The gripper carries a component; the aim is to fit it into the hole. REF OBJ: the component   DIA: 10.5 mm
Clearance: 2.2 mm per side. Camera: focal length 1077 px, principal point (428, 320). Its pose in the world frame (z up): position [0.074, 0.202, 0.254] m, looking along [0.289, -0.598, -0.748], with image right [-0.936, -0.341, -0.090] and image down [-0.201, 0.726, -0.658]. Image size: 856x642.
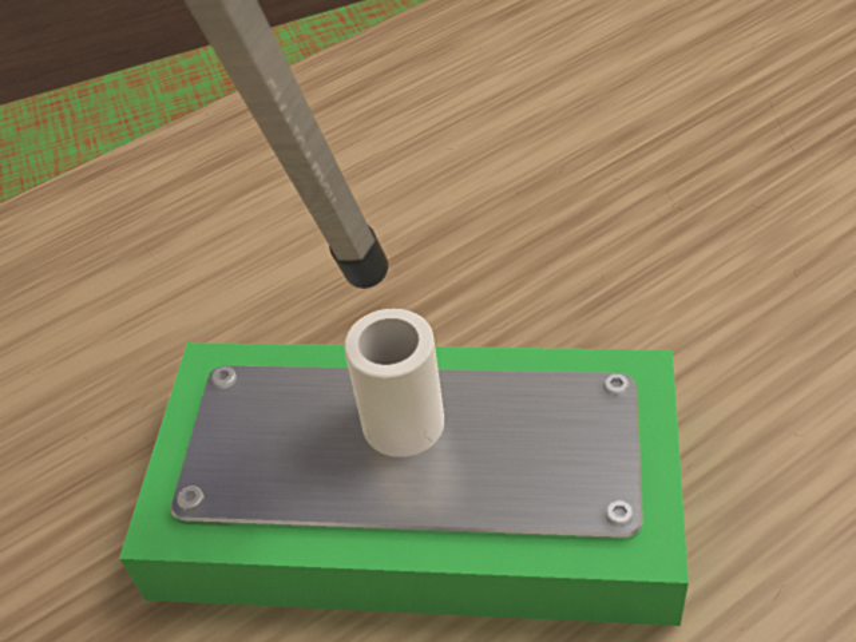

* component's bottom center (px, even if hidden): (366, 269)
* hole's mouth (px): (388, 341)
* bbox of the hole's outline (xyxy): [358, 318, 419, 364]
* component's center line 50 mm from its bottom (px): (306, 157)
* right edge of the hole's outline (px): (418, 335)
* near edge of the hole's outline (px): (392, 364)
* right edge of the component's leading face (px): (384, 264)
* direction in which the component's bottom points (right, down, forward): [0.17, 0.37, 0.91]
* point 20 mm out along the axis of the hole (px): (378, 284)
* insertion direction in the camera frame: [0.09, 0.66, 0.75]
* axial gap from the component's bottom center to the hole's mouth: 21.9 mm
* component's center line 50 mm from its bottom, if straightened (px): (332, 88)
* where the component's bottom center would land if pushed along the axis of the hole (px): (378, 331)
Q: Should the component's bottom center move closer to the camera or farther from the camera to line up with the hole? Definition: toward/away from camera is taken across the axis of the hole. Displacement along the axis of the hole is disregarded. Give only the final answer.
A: closer
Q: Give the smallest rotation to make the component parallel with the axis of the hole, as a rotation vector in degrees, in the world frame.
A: [20, 2, 0]
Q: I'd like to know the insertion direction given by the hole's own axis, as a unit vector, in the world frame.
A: [0.00, 0.00, -1.00]
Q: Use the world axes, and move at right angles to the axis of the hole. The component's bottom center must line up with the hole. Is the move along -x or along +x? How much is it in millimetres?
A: -x, 3.4 mm
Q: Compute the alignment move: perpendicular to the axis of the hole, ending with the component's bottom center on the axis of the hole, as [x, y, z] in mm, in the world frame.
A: [-3.4, 2.1, 0.0]
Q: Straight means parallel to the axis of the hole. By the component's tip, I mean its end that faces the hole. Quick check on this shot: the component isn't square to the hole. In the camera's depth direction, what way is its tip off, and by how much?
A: Away from the camera, 18.2°
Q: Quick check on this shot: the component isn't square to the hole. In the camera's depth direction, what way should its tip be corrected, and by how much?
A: Toward the camera, 18.2°
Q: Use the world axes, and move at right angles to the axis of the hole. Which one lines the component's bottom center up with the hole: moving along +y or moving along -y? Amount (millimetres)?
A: +y, 2.1 mm
